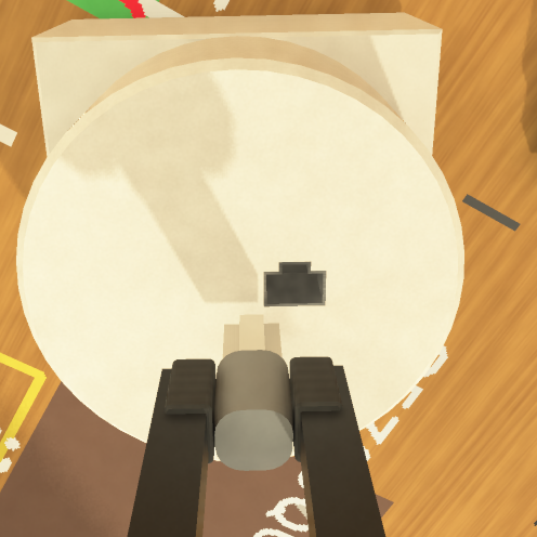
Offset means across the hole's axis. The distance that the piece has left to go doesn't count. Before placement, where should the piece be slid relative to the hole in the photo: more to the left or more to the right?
It should be slid more to the right.

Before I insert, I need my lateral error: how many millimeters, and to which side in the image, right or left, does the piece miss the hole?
10.0 mm, left

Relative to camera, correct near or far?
Near

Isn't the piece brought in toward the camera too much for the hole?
No

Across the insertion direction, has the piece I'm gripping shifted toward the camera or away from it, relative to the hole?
It has shifted away from the camera.
